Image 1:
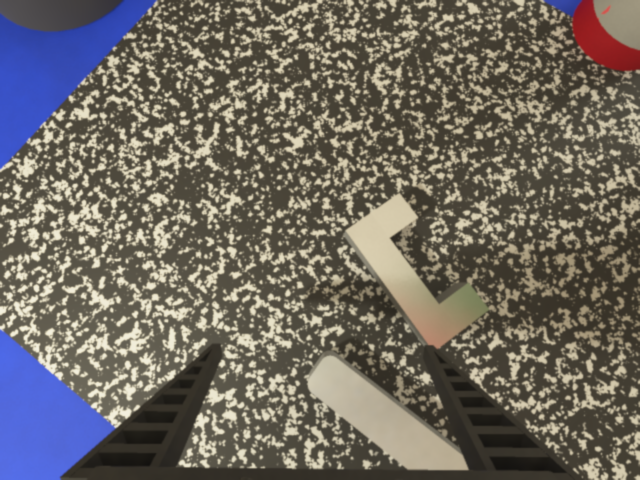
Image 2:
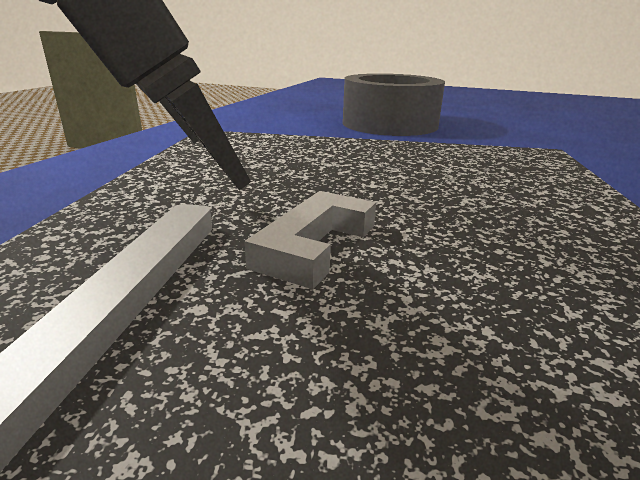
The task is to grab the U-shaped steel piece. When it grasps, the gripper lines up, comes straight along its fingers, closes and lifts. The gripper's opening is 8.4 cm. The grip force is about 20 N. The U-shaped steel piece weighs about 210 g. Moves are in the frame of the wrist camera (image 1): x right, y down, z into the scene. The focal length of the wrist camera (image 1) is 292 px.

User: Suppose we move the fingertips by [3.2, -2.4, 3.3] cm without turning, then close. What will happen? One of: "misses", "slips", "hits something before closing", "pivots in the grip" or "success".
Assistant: hits something before closing
